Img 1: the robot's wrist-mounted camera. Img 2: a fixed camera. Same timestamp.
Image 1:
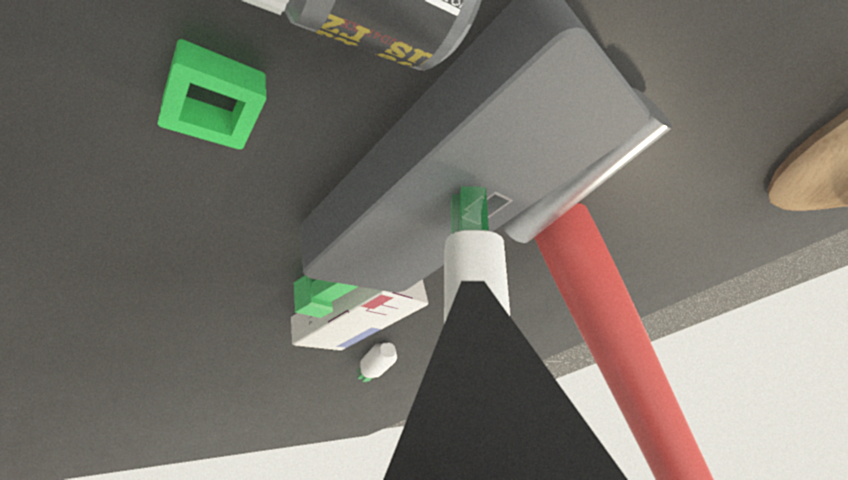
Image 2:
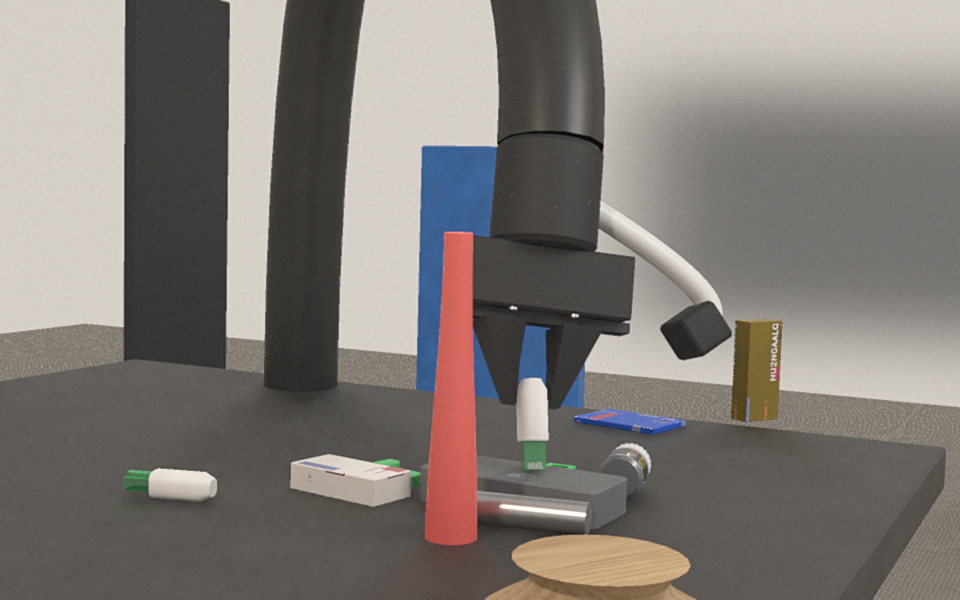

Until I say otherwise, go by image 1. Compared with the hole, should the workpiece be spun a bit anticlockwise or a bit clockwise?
clockwise

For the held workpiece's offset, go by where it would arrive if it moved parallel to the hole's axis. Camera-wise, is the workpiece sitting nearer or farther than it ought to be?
nearer

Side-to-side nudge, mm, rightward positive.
3.2 mm

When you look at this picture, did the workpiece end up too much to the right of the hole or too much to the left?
left

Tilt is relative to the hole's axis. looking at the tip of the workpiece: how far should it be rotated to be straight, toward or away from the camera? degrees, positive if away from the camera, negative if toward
-5.2°

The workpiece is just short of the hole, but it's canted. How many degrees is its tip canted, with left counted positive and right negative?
-13.5°

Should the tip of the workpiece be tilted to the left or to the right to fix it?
The tip should be tilted to the left.
